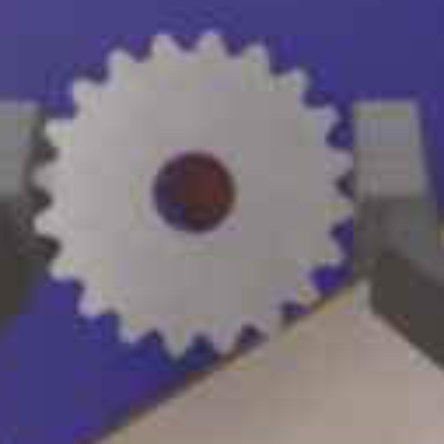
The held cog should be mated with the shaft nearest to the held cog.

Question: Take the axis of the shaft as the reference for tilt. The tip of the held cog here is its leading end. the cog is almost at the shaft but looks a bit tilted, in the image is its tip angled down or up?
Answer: its tip is angled down.
